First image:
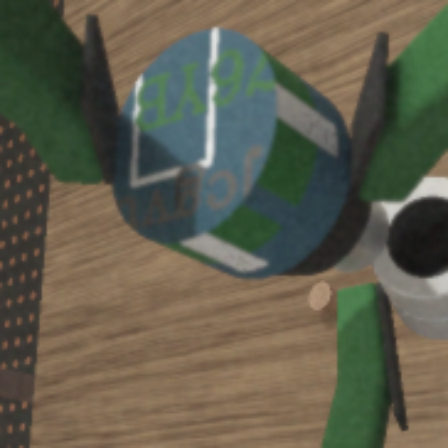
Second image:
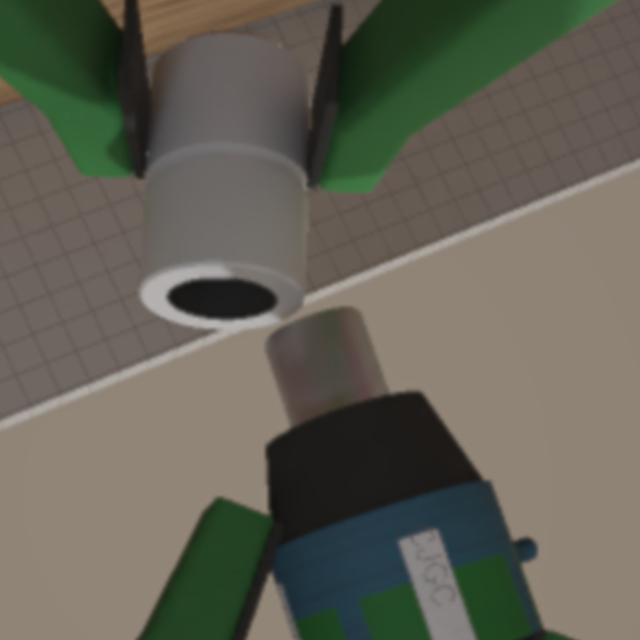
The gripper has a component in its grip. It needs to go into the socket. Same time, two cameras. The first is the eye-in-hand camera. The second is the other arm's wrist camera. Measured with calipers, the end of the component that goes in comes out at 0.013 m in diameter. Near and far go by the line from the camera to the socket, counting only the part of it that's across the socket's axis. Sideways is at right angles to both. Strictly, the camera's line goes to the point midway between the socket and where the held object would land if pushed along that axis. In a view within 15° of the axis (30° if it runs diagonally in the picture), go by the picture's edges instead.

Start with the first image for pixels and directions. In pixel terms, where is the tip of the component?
[356, 235]
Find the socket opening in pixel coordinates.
[428, 236]
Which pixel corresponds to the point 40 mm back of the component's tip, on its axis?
[205, 147]
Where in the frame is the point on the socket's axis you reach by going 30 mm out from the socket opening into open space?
[404, 165]
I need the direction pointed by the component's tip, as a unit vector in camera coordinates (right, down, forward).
[0.60, 0.10, 0.79]
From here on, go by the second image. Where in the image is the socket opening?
[221, 299]
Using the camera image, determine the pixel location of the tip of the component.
[311, 327]
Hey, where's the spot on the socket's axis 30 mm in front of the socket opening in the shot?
[212, 537]
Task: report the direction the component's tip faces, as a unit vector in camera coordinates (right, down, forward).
[-0.30, -0.94, 0.14]
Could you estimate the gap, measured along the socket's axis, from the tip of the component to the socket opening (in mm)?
2 mm
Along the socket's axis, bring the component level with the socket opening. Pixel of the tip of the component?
[311, 310]
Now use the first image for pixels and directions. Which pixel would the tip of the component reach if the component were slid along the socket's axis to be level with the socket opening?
[359, 239]
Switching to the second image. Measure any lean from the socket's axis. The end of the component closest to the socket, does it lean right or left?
It leans left.
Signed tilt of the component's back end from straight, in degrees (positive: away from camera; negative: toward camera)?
+5°
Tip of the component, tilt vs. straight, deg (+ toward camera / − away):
5°
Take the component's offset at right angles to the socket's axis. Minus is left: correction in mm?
-11 mm
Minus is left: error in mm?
11 mm
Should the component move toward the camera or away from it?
toward
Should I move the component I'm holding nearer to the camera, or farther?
I should move it nearer.
